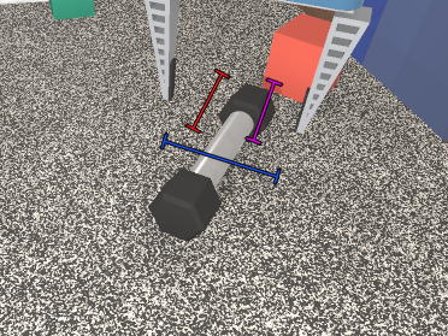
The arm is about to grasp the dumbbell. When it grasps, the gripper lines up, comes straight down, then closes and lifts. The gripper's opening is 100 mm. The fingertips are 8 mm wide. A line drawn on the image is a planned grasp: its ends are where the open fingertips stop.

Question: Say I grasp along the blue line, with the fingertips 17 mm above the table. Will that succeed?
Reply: Yes.
